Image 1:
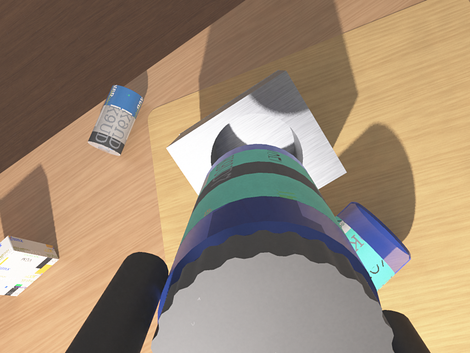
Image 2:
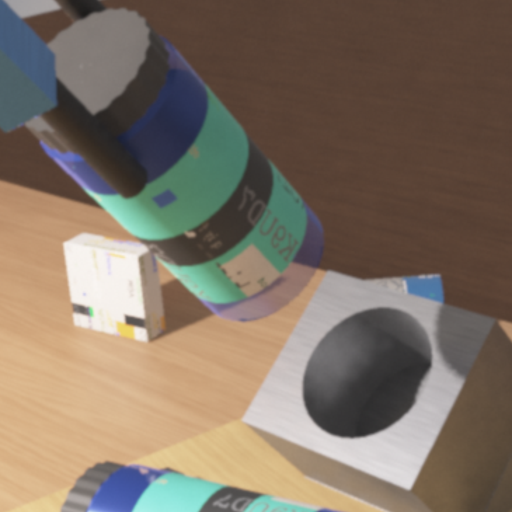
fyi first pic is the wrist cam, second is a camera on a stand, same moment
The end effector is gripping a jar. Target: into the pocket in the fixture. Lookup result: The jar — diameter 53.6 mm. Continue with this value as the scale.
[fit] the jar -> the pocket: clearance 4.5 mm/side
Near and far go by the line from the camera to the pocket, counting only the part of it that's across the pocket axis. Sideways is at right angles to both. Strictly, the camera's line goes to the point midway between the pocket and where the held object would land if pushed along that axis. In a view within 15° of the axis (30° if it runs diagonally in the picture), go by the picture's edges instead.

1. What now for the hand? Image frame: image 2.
It's lined up and straight, so push it straight in.
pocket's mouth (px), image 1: (256, 159)
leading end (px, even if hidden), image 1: (257, 198)
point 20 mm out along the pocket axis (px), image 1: (257, 166)
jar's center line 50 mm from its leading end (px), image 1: (260, 238)
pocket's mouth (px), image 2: (366, 370)
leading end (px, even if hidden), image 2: (264, 262)
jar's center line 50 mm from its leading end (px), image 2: (196, 189)
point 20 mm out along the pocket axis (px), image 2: (345, 348)
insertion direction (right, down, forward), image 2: [0.43, 0.60, 0.68]
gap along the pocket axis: 88 mm
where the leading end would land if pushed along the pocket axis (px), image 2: (363, 368)
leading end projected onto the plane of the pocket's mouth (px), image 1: (253, 160)
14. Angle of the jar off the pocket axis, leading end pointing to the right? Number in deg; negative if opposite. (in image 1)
0
